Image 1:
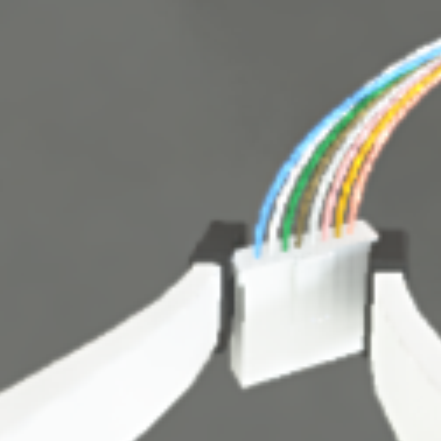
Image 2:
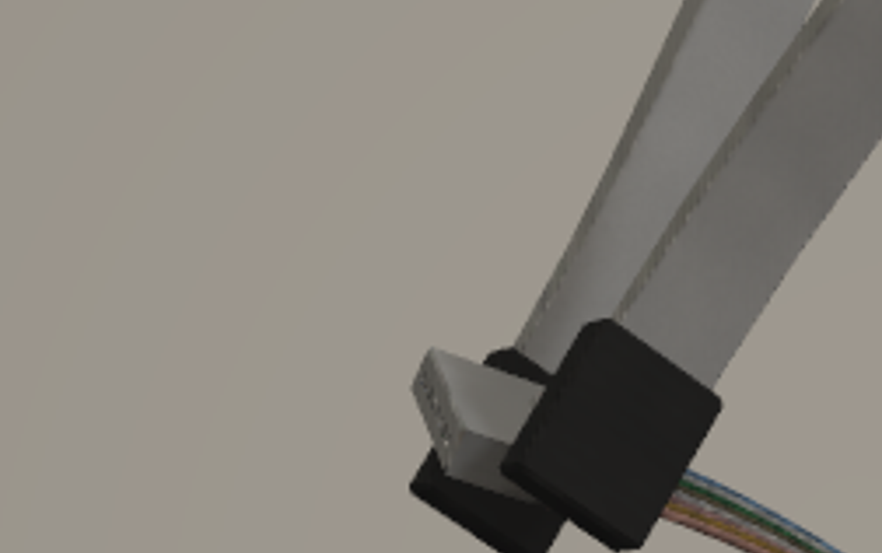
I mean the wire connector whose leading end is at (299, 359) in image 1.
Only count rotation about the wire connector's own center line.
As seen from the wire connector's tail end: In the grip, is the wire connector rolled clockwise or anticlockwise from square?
anticlockwise
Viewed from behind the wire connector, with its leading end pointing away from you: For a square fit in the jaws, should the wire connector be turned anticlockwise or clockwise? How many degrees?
clockwise, 29°
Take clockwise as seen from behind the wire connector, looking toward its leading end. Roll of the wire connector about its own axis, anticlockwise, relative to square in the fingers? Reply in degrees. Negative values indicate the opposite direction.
+29
